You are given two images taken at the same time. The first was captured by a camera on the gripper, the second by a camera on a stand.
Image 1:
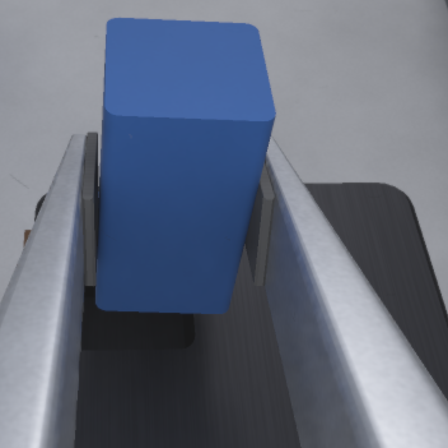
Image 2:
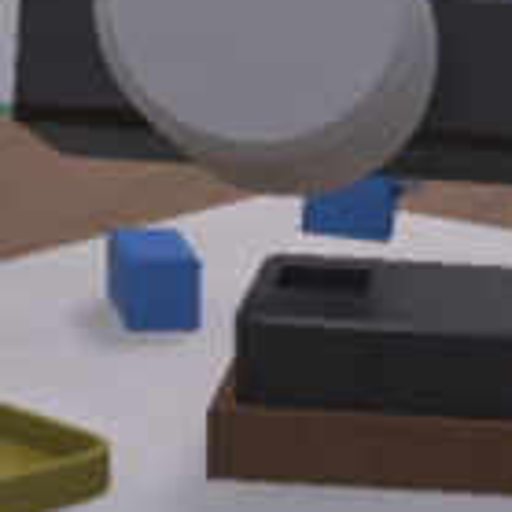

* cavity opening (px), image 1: (126,291)
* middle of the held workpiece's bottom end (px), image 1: (160,260)
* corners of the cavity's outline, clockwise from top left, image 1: (63,239), (187,237), (196,348), (59,351)
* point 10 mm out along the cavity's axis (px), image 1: (126,261)
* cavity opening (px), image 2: (324,277)
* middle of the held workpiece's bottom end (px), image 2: (347,232)
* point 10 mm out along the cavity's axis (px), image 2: (325,241)
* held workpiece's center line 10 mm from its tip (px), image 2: (351,194)
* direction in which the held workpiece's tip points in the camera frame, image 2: [-0.12, 0.97, 0.22]
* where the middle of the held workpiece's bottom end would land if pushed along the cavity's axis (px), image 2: (346,280)
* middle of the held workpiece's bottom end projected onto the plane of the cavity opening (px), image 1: (158,299)
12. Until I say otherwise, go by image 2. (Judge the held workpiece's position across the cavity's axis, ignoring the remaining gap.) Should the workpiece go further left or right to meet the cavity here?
left
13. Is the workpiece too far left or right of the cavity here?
right
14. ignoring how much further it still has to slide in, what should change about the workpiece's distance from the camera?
make it farther
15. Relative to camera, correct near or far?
Far
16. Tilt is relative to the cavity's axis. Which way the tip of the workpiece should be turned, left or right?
It should be turned to the right.
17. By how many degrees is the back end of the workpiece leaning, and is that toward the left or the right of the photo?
4°, toward the right.
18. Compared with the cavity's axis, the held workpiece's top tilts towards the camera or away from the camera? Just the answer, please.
away
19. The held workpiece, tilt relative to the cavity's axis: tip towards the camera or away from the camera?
towards
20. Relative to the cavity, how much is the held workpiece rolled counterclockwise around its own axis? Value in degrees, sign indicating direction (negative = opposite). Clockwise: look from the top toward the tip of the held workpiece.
-1
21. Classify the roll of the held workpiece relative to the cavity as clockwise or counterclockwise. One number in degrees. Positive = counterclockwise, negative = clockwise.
-1
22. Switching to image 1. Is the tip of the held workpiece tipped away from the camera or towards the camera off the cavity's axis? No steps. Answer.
towards
